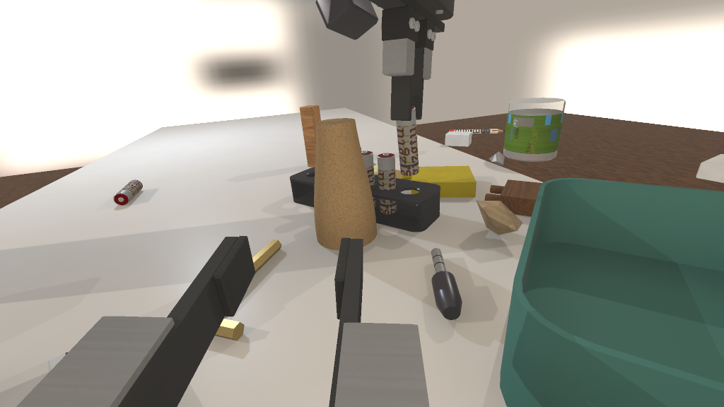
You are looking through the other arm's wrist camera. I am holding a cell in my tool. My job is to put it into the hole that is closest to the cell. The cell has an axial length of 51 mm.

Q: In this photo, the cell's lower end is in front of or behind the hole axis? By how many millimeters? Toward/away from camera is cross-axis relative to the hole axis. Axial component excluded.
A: Can't tell exactly from this view: probably between 1.0 mm in front and 8.0 mm behind. A closer look or another angle would help.
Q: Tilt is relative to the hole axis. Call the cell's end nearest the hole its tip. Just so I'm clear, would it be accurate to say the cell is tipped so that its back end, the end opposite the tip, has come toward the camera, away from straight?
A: Yes
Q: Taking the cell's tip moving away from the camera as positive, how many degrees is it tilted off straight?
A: 7°
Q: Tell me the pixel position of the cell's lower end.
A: (409, 172)
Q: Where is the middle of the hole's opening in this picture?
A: (410, 190)
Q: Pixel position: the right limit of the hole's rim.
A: (419, 190)
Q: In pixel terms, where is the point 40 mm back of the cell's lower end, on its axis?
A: (406, 122)
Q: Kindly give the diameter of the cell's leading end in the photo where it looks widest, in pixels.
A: 18 px
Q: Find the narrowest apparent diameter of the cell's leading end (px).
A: 8 px
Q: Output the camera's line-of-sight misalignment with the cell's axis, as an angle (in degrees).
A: 65°
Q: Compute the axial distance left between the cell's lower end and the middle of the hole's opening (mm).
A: 15.5 mm
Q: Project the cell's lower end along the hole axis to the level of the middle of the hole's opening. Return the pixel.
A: (410, 190)
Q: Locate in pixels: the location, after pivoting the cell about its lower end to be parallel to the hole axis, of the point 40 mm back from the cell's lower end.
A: (409, 120)
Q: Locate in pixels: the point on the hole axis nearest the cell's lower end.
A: (409, 172)
